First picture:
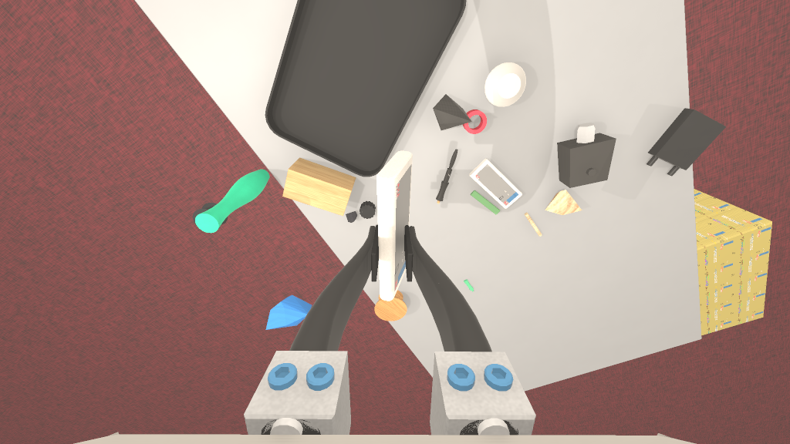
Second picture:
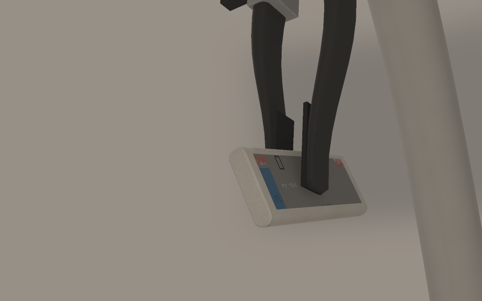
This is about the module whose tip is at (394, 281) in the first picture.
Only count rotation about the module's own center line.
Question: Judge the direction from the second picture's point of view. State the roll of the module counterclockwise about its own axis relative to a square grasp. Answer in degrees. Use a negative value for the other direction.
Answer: 19.1
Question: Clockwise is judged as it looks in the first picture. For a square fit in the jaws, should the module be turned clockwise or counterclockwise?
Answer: Counterclockwise
